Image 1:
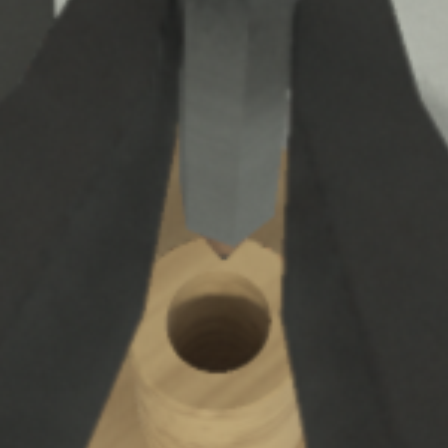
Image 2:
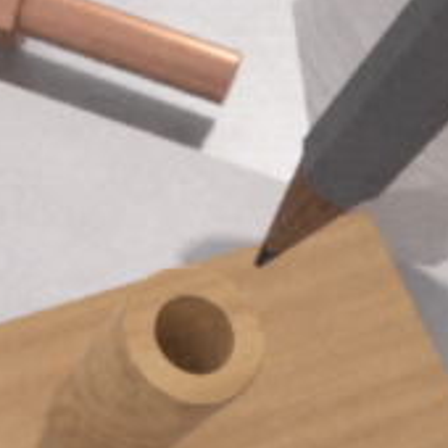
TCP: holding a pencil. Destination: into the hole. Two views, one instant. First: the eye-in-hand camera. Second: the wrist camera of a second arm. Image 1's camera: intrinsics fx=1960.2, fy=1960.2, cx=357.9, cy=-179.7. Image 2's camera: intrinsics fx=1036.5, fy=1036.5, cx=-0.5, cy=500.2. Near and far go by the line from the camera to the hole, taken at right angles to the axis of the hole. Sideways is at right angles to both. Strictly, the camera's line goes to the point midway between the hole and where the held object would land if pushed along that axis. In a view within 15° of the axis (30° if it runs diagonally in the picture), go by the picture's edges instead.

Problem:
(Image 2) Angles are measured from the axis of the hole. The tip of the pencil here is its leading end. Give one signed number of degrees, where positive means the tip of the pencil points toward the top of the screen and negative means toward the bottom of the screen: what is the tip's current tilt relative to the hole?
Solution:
-3
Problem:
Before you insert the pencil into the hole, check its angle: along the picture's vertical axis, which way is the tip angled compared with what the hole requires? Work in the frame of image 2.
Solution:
Down
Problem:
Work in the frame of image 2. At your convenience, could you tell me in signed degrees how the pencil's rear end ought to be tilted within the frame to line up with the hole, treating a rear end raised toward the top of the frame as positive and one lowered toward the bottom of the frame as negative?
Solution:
-3°
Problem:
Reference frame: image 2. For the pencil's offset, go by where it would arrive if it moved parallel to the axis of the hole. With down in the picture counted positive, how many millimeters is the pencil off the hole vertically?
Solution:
-1 mm
